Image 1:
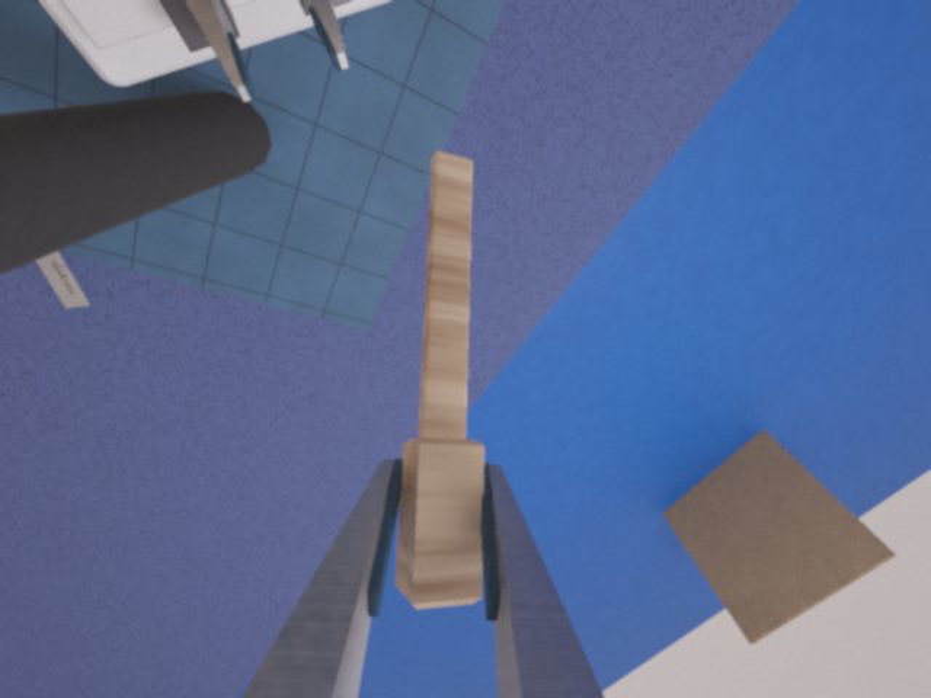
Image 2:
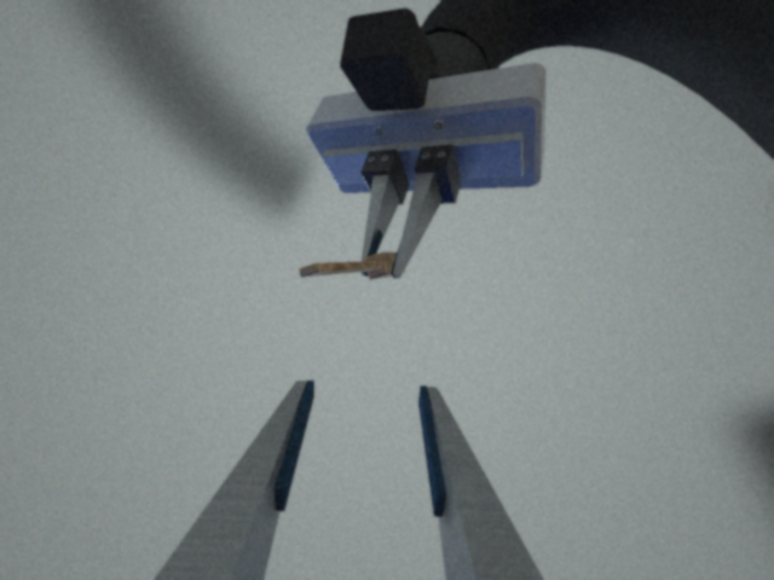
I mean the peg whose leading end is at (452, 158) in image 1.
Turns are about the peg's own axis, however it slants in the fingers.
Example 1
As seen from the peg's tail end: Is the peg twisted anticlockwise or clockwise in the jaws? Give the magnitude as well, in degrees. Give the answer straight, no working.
Clockwise, 19.0°
